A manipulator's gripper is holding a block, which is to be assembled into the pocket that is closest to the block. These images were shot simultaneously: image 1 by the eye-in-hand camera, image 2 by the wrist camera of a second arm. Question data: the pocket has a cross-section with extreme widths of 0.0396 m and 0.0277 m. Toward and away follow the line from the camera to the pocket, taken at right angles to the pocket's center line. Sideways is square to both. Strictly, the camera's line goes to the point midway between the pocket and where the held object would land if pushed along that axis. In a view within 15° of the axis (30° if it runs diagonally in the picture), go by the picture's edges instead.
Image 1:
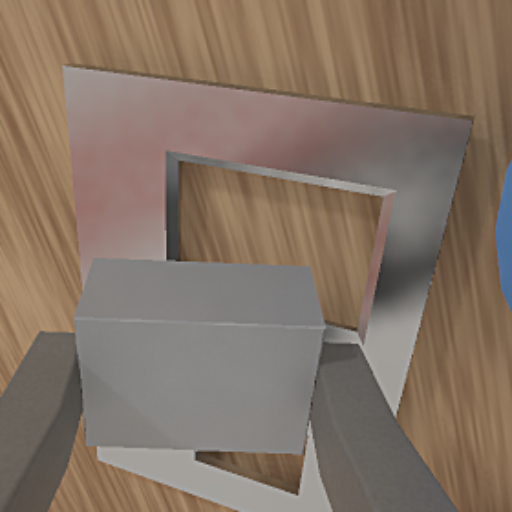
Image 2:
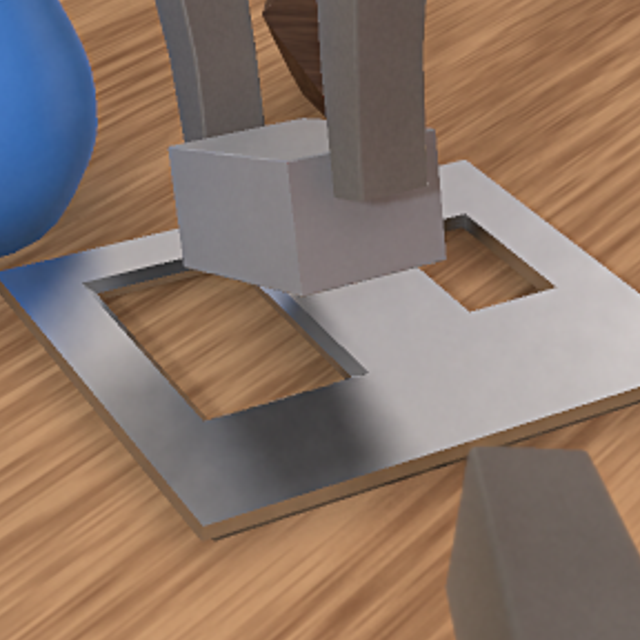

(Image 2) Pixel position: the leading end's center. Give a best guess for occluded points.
(309, 264)
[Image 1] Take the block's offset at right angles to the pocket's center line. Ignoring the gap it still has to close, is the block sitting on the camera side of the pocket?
No
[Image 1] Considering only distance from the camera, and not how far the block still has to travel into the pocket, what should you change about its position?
Move it closer to the camera
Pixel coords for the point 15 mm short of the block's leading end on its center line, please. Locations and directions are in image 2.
(299, 173)
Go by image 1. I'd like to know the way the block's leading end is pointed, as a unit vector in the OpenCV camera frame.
[0.02, -0.58, 0.81]
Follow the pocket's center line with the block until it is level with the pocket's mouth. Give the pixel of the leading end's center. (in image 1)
(227, 293)
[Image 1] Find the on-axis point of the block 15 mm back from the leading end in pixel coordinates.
(197, 371)
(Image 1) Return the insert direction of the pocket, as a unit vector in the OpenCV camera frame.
[0.42, -0.52, 0.75]
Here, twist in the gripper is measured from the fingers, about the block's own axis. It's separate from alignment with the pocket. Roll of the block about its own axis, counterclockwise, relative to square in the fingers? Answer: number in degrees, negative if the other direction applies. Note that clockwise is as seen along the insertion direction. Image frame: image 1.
0
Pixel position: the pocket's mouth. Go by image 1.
(266, 250)
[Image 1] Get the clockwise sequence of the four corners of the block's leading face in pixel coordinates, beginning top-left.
(94, 257), (310, 265), (292, 384), (102, 377)
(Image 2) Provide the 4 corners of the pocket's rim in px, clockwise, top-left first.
(96, 286), (232, 252), (353, 369), (208, 411)
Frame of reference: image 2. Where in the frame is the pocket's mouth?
(221, 327)
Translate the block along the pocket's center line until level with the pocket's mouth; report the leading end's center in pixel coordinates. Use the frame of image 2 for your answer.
(300, 334)
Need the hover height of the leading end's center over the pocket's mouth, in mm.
14.0
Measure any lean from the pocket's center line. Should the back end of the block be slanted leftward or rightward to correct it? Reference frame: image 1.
It should be slanted leftward.
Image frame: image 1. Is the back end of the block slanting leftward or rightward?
It slants rightward.
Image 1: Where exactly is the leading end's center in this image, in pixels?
(199, 324)
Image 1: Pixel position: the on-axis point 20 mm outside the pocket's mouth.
(226, 295)
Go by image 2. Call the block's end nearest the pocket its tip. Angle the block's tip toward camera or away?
away
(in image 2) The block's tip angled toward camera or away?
toward
